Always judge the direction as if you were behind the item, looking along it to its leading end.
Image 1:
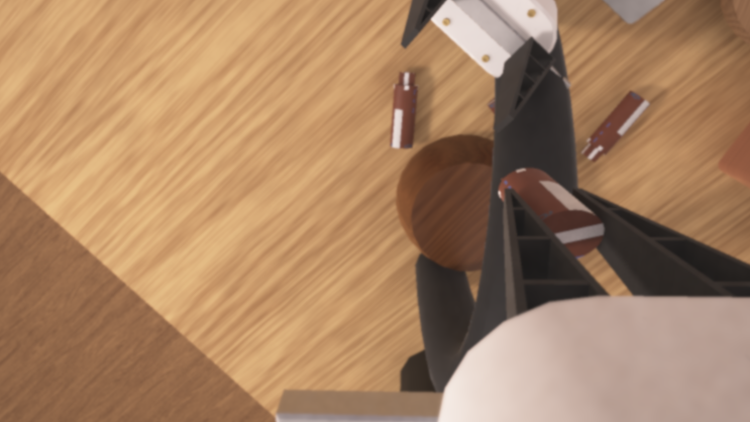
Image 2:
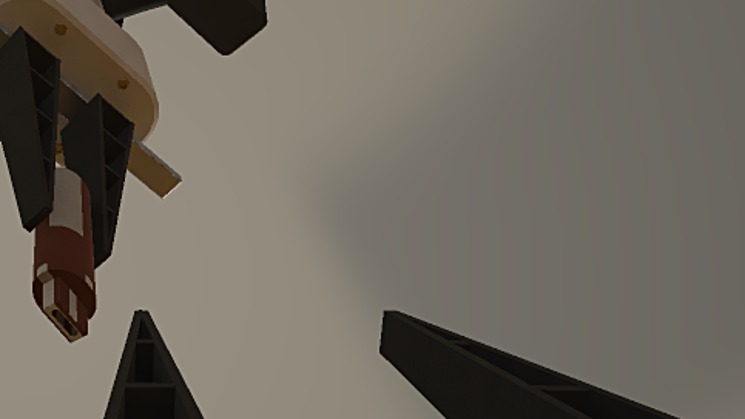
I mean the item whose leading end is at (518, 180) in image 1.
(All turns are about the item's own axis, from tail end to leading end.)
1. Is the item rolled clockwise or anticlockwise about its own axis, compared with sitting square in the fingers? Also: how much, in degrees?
14° anticlockwise
